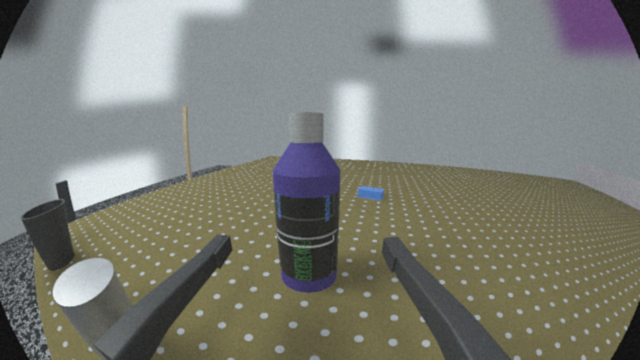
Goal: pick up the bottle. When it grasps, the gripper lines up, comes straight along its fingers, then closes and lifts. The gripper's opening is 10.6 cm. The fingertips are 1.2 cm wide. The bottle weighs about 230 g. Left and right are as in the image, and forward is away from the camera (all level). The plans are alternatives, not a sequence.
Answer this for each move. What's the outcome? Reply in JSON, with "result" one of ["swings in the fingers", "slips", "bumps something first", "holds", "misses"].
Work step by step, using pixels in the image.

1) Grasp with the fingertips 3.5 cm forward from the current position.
Open fingertips: (246, 222) and (371, 223)
Their height above the table: 6.7 cm
Way in: clear.
The fingers overlap it by 1.1 cm from their tips.
They meet a corner or a slope.
That's too steep for friction to hold.
Answer: {"result": "slips"}

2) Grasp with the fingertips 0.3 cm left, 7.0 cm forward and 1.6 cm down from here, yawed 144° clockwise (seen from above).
Open fingertips: (257, 237) and (346, 211)
Their height above the table: 5.1 cm
Way in: clear.
The fingers overlap it by 1.4 cm from their tips.
They meet a corner or a slope.
That's too steep for friction to hold.
Answer: {"result": "slips"}

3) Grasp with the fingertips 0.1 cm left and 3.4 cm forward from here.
Open fingertips: (244, 223) and (370, 224)
Their height above the table: 6.7 cm
Way in: clear.
The fingers overlap it by 1.0 cm from their tips.
They meet a corner or a slope.
That's too steep for friction to hold.
Answer: {"result": "slips"}

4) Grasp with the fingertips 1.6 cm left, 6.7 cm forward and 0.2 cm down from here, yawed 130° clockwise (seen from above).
Open fingertips: (246, 229) and (327, 198)
Their height above the table: 6.5 cm
Way in: clear.
The fingers overlap it by 0.8 cm from their tips.
They meet a corner or a slope.
That's too steep for friction to hold.
Answer: {"result": "slips"}

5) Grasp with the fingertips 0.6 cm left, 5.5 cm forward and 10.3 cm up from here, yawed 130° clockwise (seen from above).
Open fingertips: (244, 92) and (338, 103)
Their height above the table: 17.0 cm
Way in: clear.
Between the pads: nothing. They close 0.8 cm to the side of it.
Answer: {"result": "misses"}
